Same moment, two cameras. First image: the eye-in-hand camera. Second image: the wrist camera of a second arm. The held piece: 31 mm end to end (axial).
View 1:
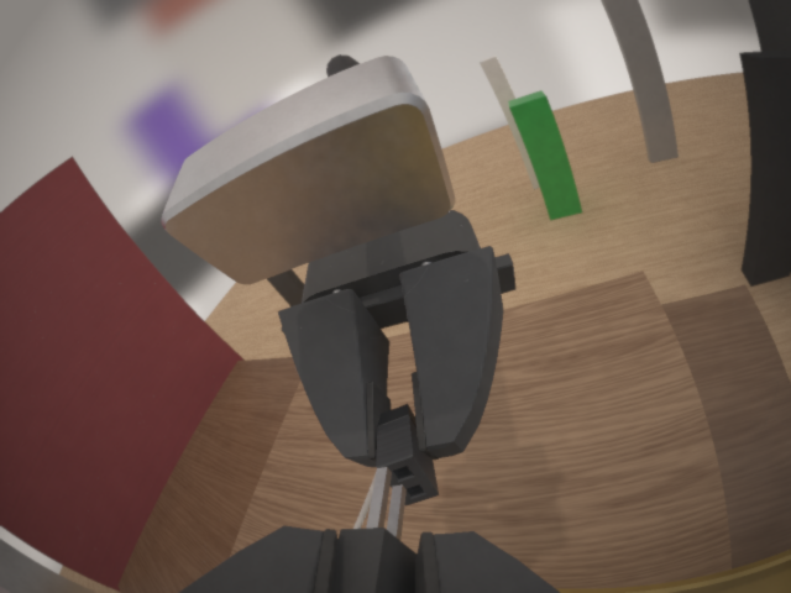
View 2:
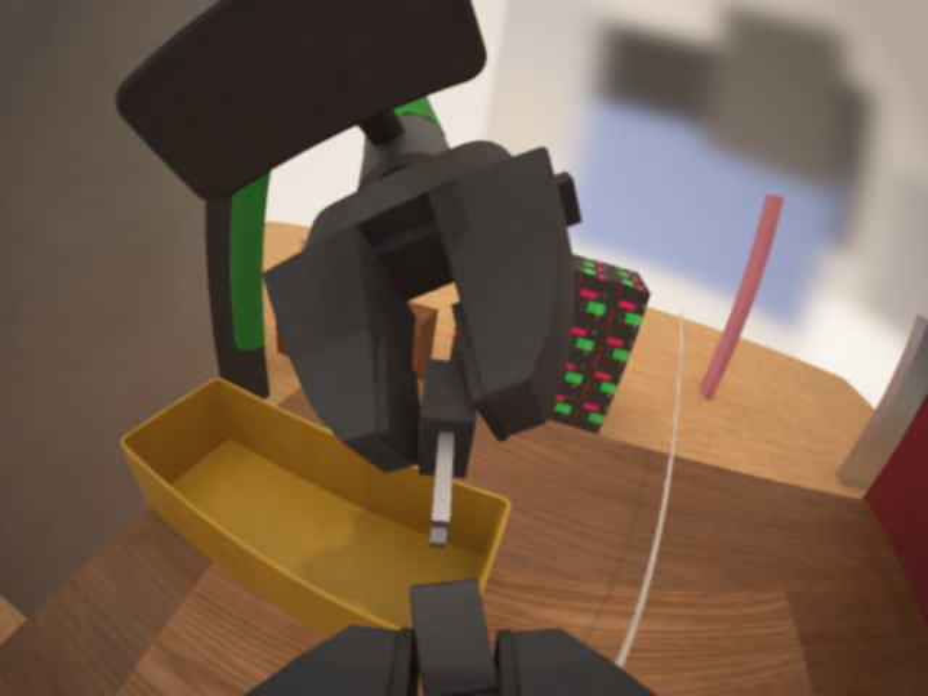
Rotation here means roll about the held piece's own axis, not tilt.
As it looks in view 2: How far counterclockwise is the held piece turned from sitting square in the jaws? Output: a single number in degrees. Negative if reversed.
-27
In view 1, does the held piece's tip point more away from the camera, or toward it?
Away
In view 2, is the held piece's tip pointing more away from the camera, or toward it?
Toward
